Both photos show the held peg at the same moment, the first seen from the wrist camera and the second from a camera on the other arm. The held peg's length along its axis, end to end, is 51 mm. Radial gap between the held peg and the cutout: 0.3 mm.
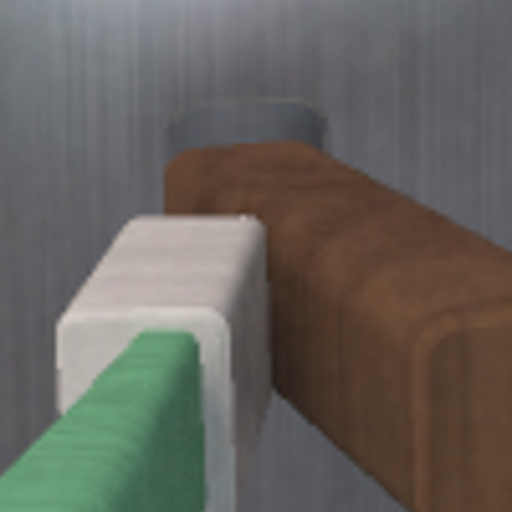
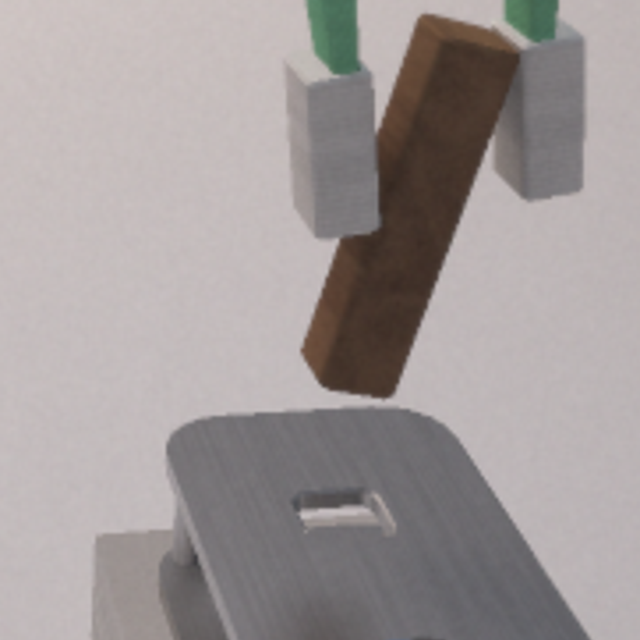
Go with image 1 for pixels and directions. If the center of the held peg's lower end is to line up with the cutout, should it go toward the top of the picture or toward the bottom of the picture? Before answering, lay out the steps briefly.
Leading end at (242, 222), cutout at (249, 178)
Gap along the axis ≈ 21.8 mm
Pushed straight in, it lands at (231, 165)
Its miss has a component of 14.3 px toward the top of the picture
Scale that way ≈ 11.93 px/mm
Offset = 14.3 / 11.93 = 1.2 mm
Answer: Down

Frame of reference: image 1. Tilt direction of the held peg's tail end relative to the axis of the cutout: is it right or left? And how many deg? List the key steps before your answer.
Leading end at (242, 222)
30 mm back along its center line: (385, 322)
If it were straight, that would be at (264, 334)
The difference has a component of 122.5 px right
At about 16.88 px/mm, that's 122.5 / 16.88 = 7.3 mm
Its tail end leans asin(7.3 / 30) = 14° that way, so its leading end points left
Answer: 14° right

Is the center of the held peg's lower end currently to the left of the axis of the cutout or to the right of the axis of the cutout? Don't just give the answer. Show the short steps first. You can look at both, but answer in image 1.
Leading end at (242, 222), cutout at (249, 178)
Gap along the axis ≈ 21.8 mm
Pushed straight in, it lands at (231, 165)
Its miss has a component of 17.3 px left
Scale that way ≈ 12.22 px/mm
Offset = 17.3 / 12.22 = 1.4 mm
Answer: Left
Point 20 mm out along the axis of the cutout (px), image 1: (261, 232)
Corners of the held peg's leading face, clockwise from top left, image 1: (168, 157), (310, 144), (314, 285), (174, 301)
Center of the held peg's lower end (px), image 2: (345, 376)
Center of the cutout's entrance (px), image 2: (343, 514)
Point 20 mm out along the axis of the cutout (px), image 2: (356, 391)
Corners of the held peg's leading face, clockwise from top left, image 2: (300, 352), (367, 364), (392, 400), (322, 389)
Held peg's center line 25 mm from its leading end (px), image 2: (404, 213)
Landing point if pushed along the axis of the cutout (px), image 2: (331, 510)
